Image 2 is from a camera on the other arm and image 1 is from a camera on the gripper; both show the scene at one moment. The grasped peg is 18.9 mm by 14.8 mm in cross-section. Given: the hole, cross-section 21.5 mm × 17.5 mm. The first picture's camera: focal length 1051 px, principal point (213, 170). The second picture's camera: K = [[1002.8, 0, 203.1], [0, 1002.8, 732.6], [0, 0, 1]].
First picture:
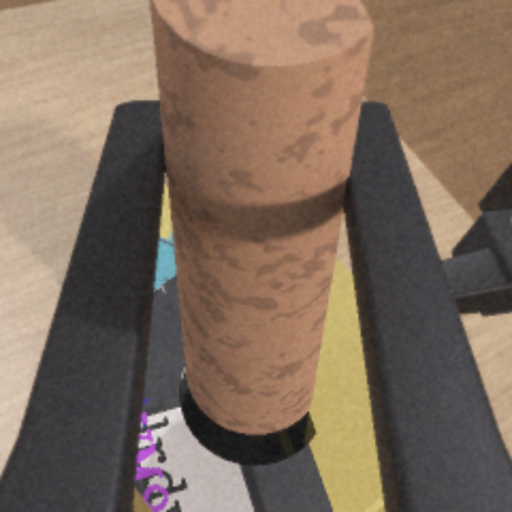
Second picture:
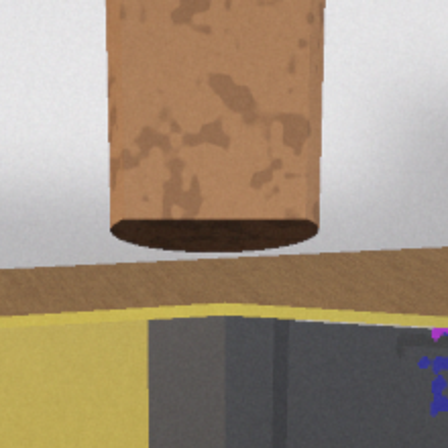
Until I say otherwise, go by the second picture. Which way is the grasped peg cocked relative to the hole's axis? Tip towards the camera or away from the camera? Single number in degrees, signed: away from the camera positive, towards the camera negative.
0
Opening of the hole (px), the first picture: (253, 392)
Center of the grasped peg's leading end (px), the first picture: (254, 367)
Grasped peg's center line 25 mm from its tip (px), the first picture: (258, 283)
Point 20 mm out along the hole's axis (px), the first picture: (255, 334)
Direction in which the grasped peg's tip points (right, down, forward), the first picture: [0.02, 0.55, 0.83]
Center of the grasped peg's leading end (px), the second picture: (214, 232)
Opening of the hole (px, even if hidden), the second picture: (216, 344)
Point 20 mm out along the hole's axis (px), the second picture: (217, 101)
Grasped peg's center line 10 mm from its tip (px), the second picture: (214, 107)
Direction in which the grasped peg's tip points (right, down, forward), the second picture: [0.00, 0.96, 0.26]
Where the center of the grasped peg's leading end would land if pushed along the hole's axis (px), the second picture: (214, 344)
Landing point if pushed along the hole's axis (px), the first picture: (253, 393)
